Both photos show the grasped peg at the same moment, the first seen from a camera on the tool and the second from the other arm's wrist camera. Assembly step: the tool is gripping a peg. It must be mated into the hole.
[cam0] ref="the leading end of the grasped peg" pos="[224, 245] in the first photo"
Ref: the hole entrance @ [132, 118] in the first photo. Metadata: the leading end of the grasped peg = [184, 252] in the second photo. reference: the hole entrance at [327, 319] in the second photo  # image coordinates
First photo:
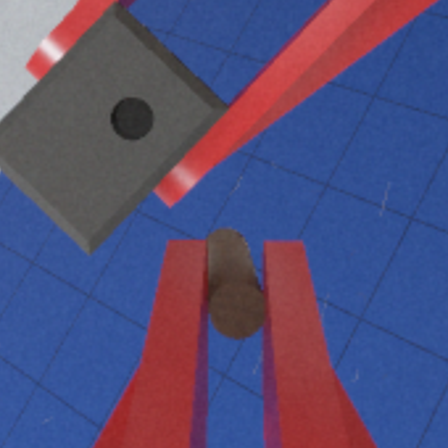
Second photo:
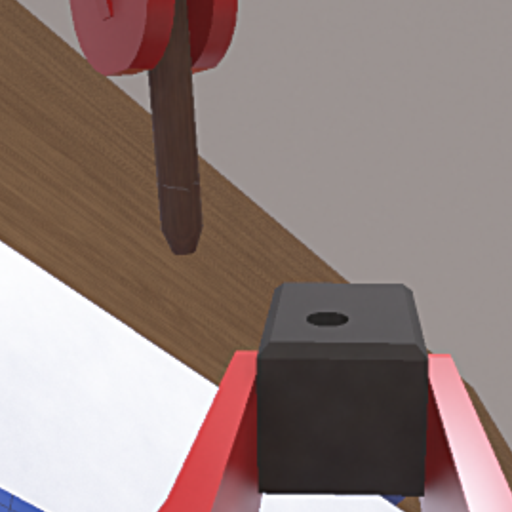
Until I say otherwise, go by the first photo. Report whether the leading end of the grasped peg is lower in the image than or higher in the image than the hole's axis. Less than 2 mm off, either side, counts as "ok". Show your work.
Tip at [224, 245], hole at [132, 118]
Gap along the axis ≈ 9.8 mm
Pushed straight in, it lands at [223, 236]
Its miss has a component of 117.2 px down in the image
Scale that way ≈ 6.36 px/mm
Offset = 117.2 / 6.36 = 18.4 mm
So: lower
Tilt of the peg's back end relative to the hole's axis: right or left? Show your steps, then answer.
Tip at [224, 245]
30 mm back along its center line: [233, 291]
If it were straight, that would be at [226, 281]
The difference has a component of 6.9 px right
At about 8.14 px/mm, that's 6.9 / 8.14 = 0.8 mm
Its back end leans asin(0.8 / 30) = 2° that way, so its tip points left
So: right
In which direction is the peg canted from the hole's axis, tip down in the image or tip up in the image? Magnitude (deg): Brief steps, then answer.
Tip at [224, 245]
30 mm back along its center line: [233, 291]
If it were straight, that would be at [226, 281]
The difference has a component of 9.6 px down in the image
At about 8.2 px/mm, that's 9.6 / 8.2 = 1.2 mm
Its back end leans asin(1.2 / 30) = 2° that way, so its tip points up in the image
So: 2° up
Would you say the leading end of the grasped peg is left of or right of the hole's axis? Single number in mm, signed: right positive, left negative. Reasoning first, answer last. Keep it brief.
Tip at [224, 245], hole at [132, 118]
Gap along the axis ≈ 9.8 mm
Pushed straight in, it lands at [223, 236]
Its miss has a component of 91.8 px right
Scale that way ≈ 6.33 px/mm
Offset = 91.8 / 6.33 = 14.5 mm
So: 14.5
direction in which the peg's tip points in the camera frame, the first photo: [-0.01, 0.00, 1.00]
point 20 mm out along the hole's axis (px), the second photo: [328, 196]
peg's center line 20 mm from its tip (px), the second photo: [174, 128]
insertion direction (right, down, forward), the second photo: [-0.01, 0.97, 0.22]
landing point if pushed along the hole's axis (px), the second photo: [186, 310]
